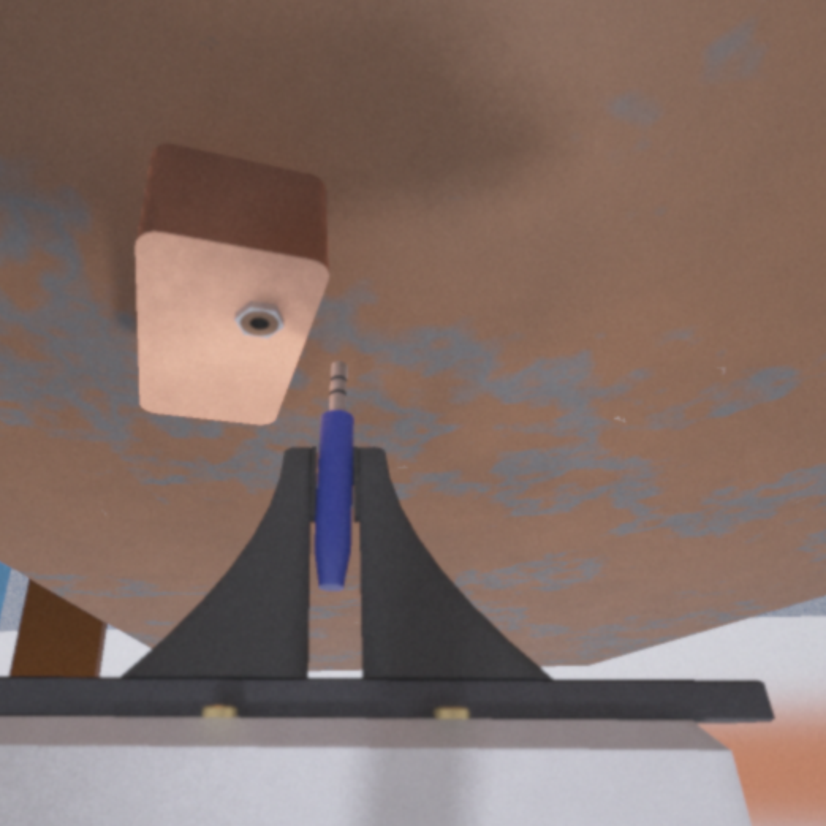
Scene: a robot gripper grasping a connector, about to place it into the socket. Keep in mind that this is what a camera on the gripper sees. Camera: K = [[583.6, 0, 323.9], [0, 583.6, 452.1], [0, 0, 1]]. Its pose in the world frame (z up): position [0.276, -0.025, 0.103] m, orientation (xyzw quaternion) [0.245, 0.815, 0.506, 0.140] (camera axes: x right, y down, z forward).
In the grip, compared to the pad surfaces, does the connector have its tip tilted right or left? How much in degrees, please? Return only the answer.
right, 2°
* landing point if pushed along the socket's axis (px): (338, 348)

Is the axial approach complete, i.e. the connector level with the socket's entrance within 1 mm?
no

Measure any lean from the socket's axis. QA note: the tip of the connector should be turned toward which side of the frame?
Left
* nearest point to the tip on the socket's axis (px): (259, 339)

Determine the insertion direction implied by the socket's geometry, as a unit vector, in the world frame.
[0.00, 0.00, -1.00]
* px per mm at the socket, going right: 4.9

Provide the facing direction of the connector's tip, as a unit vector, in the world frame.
[-0.03, 0.06, -1.00]

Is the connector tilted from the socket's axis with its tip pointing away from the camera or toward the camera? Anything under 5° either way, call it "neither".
neither

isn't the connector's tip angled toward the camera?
no
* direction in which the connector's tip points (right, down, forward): [0.04, -0.88, 0.48]

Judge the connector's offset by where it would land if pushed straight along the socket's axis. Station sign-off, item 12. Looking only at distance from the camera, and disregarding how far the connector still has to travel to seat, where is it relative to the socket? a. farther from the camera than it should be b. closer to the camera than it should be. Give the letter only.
a

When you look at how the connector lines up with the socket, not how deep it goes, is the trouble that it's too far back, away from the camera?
Yes
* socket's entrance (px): (259, 323)
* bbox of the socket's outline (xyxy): [249, 317, 269, 330]
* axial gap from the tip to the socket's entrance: 4.1 mm

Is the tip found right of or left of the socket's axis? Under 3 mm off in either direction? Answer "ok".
right
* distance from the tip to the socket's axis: 18.8 mm
